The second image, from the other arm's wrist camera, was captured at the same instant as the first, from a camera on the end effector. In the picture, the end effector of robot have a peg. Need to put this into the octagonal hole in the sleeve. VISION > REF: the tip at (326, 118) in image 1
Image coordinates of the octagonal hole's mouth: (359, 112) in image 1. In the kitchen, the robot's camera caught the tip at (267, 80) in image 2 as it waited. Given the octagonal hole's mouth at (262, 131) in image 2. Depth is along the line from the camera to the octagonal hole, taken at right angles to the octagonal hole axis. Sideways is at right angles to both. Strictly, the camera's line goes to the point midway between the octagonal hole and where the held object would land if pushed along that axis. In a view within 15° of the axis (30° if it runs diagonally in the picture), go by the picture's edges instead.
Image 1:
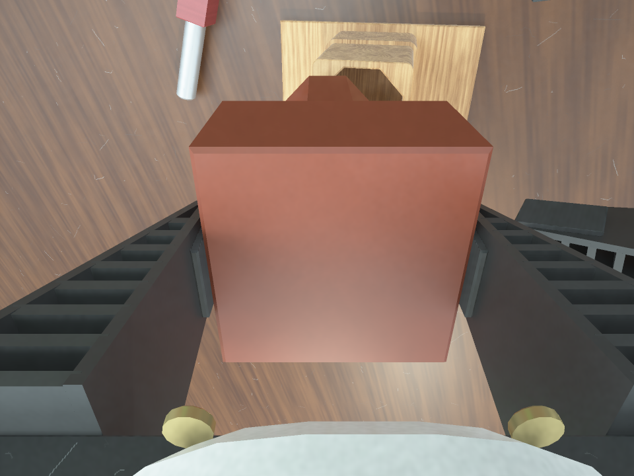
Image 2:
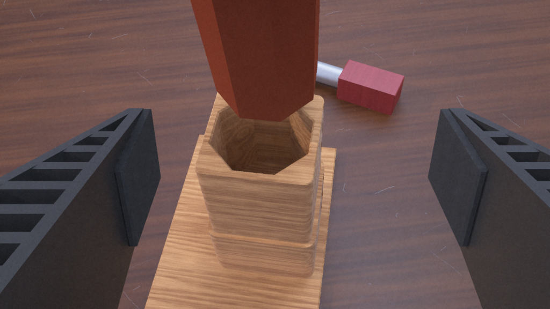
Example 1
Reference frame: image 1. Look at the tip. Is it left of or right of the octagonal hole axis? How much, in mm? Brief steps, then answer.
Tip at (326, 118), octagonal hole at (359, 112)
Gap along the axis ≈ 16.4 mm
Pushed straight in, it lands at (332, 108)
Its miss has a component of 25.7 px left
Scale that way ≈ 2.1 px/mm
Offset = 25.7 / 2.1 = 12.2 mm
So: 12.2 mm left
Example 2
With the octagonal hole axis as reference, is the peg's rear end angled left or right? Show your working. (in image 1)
Tip at (326, 118)
50 mm back along its center line: (329, 159)
If it were straight, that would be at (303, 160)
The difference has a component of 23.6 px right
At about 2.86 px/mm, that's 23.6 / 2.86 = 8.3 mm
Its rear end leans asin(8.3 / 50) = 10° that way, so its tip points left
So: right
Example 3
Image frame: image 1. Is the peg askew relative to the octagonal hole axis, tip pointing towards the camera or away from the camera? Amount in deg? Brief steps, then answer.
Tip at (326, 118)
50 mm back along its center line: (329, 159)
If it were straight, that would be at (303, 160)
The difference has a component of 11.0 px towards the camera
At about 2.63 px/mm, that's 11.0 / 2.63 = 4.2 mm
Its rear end leans asin(4.2 / 50) = 5° that way, so its tip points away from the camera
So: 5 degrees away
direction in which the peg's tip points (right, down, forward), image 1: [0.00, -0.52, 0.85]
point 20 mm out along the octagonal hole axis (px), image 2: (258, 97)
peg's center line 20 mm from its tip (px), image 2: (263, 48)
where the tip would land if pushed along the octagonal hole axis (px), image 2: (269, 108)
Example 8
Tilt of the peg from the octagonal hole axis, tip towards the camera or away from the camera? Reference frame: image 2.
away
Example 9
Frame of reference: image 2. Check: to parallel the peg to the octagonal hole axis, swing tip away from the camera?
no
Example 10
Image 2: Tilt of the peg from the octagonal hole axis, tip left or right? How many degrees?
2 degrees right
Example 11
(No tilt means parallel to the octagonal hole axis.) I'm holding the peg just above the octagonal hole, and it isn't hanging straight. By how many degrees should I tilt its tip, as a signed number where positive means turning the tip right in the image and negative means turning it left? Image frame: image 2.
-2°
